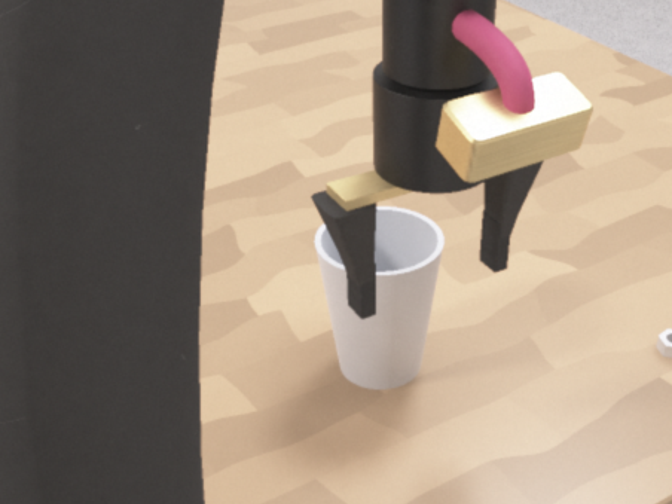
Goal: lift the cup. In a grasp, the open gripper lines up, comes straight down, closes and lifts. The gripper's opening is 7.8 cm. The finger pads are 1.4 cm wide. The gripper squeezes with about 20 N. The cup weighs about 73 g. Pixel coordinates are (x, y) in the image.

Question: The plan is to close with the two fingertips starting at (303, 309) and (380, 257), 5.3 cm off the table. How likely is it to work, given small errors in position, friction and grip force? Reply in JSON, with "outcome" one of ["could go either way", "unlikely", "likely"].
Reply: {"outcome": "could go either way"}
